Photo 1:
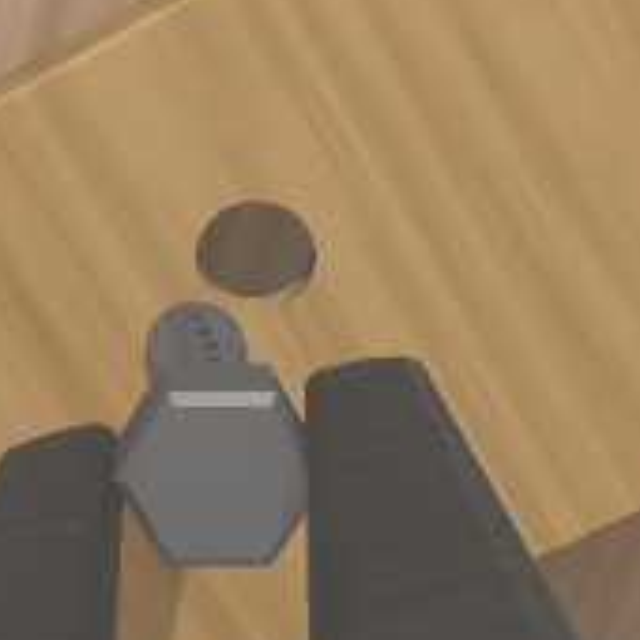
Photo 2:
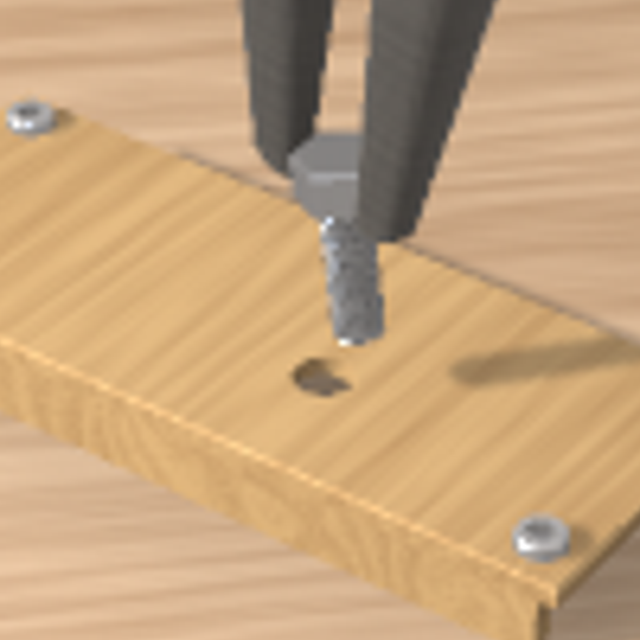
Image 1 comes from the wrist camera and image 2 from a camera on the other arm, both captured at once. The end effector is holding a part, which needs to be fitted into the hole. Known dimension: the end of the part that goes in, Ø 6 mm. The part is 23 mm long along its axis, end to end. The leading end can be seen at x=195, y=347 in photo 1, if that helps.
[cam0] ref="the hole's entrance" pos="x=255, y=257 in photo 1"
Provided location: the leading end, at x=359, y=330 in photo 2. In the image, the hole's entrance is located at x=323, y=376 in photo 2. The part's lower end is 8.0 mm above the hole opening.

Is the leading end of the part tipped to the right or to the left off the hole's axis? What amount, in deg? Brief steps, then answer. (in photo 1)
Leading end at x=195, y=347
20 mm back along its center line: x=217, y=462
If it were straight, that would be at x=200, y=499
The difference has a component of 19.1 px to the right
At about 19.45 px/mm, that's 19.1 / 19.45 = 1.0 mm
Its rear end leans asin(1.0 / 20) = 3° that way, so its leading end points to the left
Final answer: left, 3°
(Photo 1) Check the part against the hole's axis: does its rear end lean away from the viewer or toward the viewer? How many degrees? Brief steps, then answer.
Leading end at x=195, y=347
20 mm back along its center line: x=217, y=462
If it were straight, that would be at x=200, y=499
The difference has a component of 35.3 px toward the viewer
At about 17.53 px/mm, that's 35.3 / 17.53 = 2.0 mm
Its rear end leans asin(2.0 / 20) = 6° that way, so its leading end points away from the viewer
Final answer: toward, 6°
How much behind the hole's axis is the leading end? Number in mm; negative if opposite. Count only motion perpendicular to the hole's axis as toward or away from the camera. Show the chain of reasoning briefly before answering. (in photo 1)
Photo 1: leading end at x=195, y=347, hole at x=255, y=257
Photo 2: leading end at x=359, y=330, hole at x=323, y=376
Let g be the gap along the axis, d the offset away from photo 1's camera, and s the offset to the right in photo 1
s ≈ -3.9 mm
In photo 1 it looks 4.8 mm out along the axis: 0.36 g + 0.93 d + 0.03 s = 4.8
In photo 2 it looks 5.1 mm out along the axis: 0.81 g + 0.29 d + 0.52 s = 5.1
Solving: g = 8.0 mm, d = 2.2 mm
Final answer: 2.2
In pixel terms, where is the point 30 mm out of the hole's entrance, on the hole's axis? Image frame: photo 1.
x=274, y=473
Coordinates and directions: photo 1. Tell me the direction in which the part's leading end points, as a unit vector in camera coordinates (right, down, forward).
[-0.04, -0.33, 0.94]
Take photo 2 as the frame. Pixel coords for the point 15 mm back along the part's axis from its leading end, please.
x=346, y=216
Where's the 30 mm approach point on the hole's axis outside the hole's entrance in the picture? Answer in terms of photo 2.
x=327, y=148
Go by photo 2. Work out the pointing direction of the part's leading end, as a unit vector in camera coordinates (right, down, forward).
[0.05, 0.78, 0.62]
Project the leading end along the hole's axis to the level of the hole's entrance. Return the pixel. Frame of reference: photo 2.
x=357, y=389
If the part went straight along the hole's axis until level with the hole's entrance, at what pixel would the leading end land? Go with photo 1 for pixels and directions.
x=193, y=295
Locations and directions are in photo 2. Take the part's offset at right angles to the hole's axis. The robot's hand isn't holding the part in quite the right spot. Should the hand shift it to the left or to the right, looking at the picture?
It should shift it to the left.
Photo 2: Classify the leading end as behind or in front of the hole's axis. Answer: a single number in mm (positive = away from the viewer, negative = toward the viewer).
-2.3
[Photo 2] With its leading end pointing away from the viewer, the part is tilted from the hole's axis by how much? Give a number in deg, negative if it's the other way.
0
